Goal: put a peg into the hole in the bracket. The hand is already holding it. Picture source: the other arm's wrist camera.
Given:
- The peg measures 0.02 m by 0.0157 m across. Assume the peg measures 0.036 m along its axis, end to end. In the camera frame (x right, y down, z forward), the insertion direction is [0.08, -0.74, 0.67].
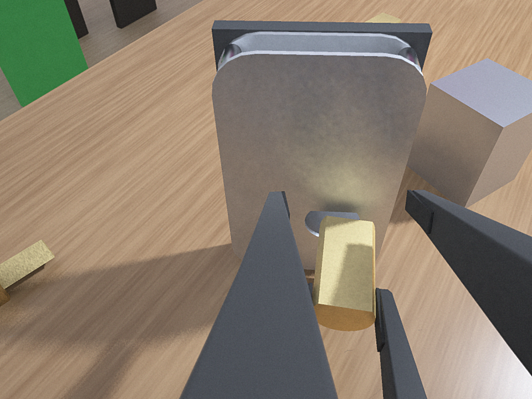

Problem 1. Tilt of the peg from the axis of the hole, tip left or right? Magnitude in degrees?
Right, 5°
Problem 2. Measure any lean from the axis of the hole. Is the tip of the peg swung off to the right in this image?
Yes.
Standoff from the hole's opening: 0.0043 m
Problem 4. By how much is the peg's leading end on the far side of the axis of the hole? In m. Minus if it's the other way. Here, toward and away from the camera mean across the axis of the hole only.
-0.0013
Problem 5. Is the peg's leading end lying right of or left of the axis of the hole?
Right
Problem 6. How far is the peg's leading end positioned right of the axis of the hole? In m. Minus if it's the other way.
0.0054
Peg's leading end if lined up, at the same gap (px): (332, 231)
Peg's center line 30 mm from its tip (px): (343, 300)
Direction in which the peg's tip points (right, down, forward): [0.17, -0.73, 0.66]
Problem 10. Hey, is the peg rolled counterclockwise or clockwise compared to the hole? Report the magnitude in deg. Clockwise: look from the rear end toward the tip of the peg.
Clockwise, 2°
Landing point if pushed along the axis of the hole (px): (346, 219)
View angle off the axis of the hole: 51°
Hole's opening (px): (332, 222)
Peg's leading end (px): (347, 228)
